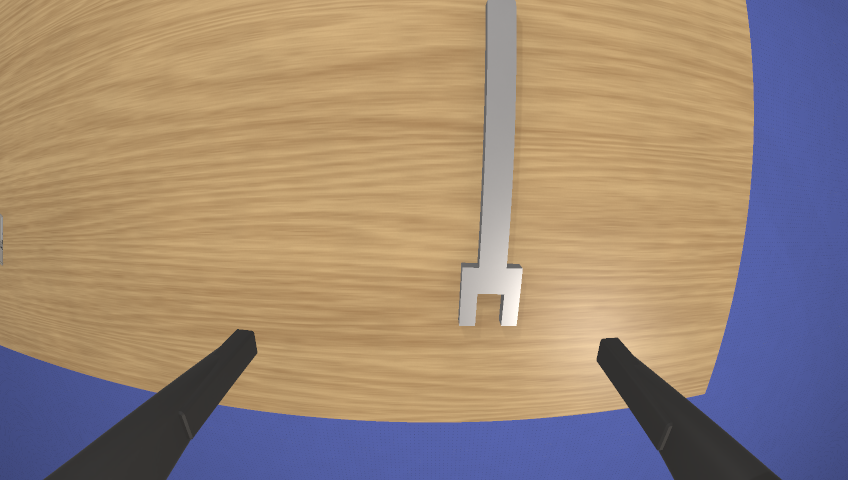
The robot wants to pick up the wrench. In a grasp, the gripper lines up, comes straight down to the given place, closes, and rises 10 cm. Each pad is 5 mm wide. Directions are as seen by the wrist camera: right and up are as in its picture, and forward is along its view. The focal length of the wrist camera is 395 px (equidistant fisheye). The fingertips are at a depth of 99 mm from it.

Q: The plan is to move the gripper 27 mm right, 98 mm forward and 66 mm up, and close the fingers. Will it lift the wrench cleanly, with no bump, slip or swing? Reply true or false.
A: true
